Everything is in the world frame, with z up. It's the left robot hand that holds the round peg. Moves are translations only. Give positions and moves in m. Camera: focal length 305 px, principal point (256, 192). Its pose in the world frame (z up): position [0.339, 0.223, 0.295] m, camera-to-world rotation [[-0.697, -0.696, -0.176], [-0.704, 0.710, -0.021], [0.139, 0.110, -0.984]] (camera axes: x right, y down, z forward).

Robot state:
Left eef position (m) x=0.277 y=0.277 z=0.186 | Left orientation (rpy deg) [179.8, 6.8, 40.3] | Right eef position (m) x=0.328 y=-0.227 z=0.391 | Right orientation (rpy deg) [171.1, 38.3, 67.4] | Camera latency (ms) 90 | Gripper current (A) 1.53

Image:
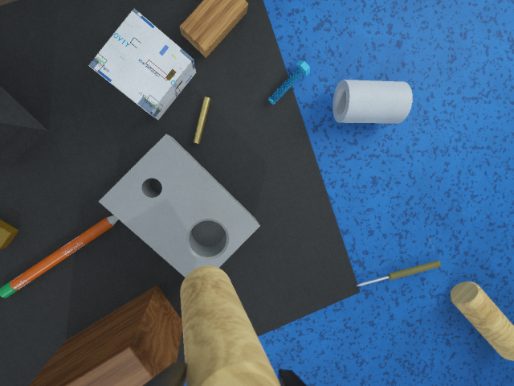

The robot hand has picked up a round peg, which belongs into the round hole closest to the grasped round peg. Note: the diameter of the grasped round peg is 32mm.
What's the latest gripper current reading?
1.53 A

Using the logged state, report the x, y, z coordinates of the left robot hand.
x=0.277 y=0.277 z=0.186

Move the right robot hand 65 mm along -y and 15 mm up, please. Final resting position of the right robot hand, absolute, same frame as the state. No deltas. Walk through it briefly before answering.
Now at x=0.328 y=-0.227 z=0.391
Move by x=0.000 y=-0.065 z=0.015
x: 0.328 + 0.000 = 0.328
y: -0.227 - 0.065 = -0.292
z: 0.391 + 0.015 = 0.406
So: x=0.328 y=-0.292 z=0.406
